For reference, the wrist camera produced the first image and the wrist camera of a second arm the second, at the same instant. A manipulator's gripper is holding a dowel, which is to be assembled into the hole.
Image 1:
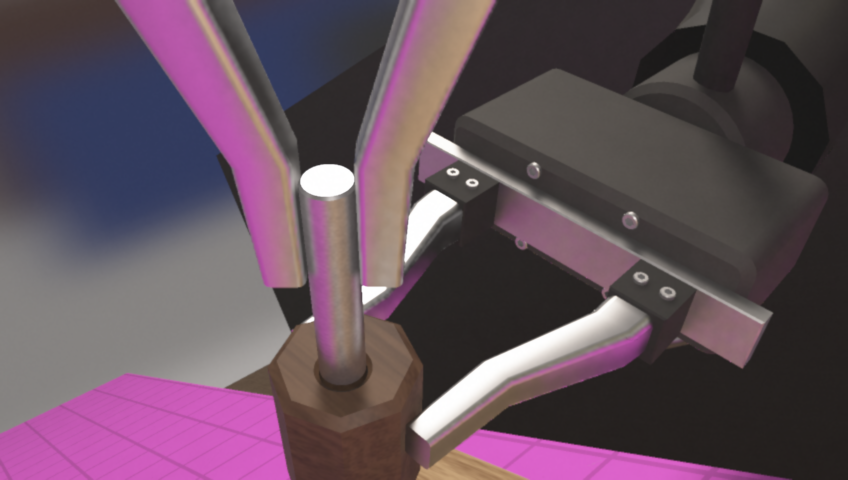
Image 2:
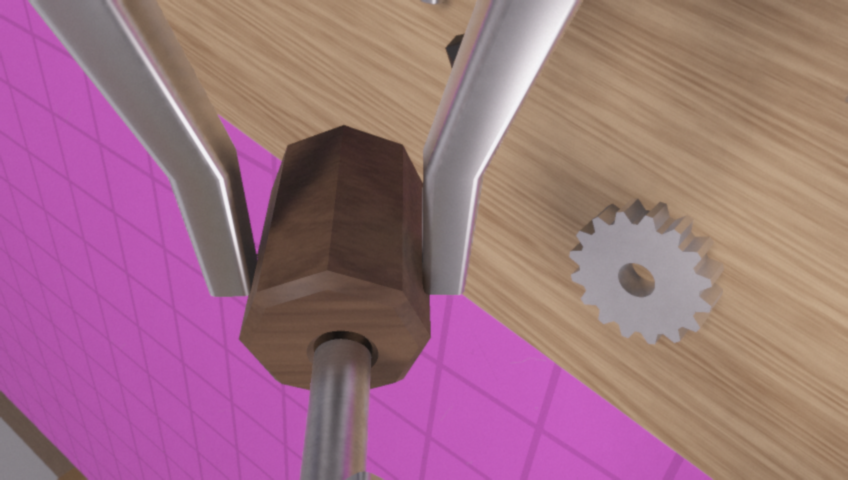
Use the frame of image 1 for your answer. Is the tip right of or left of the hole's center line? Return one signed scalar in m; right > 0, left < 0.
0.000

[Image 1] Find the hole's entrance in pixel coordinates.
(343, 368)

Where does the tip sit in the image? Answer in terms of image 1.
(342, 368)

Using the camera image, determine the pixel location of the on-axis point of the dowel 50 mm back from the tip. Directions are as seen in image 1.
(327, 182)

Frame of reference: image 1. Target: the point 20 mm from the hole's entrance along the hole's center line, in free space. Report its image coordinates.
(337, 304)

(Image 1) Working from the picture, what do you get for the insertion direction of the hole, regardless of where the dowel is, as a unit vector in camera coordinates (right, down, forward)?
[-0.02, 0.75, 0.66]

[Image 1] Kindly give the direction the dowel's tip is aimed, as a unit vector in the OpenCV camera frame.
[-0.02, 0.75, 0.66]

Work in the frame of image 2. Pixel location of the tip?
(342, 354)

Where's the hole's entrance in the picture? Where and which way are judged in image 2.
(342, 353)

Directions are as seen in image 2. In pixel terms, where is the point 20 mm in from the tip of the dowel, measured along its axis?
(334, 455)

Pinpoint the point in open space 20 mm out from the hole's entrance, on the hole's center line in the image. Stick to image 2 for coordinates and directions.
(334, 454)

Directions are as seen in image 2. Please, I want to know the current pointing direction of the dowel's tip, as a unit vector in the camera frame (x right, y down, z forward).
[-0.02, -0.68, 0.74]

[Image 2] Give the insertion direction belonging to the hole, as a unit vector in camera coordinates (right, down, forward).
[-0.02, -0.68, 0.74]

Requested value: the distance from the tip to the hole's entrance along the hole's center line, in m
0.000 m

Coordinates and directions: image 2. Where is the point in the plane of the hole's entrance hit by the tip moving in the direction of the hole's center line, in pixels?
(342, 354)

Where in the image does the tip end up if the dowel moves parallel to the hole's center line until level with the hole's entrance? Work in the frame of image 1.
(343, 368)
